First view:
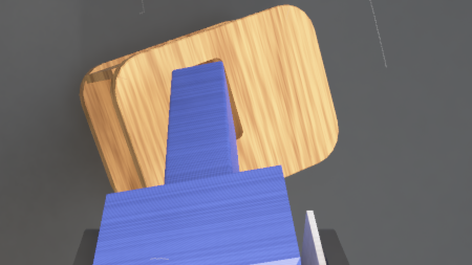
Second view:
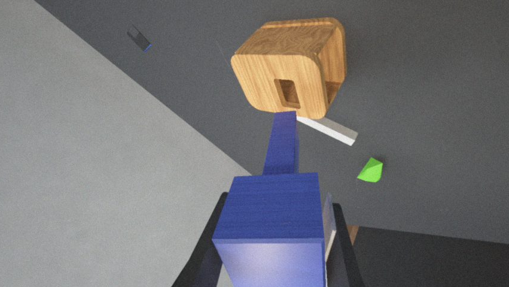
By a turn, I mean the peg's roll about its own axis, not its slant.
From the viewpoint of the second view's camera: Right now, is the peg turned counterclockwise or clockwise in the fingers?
Counterclockwise
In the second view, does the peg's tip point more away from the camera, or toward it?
Away
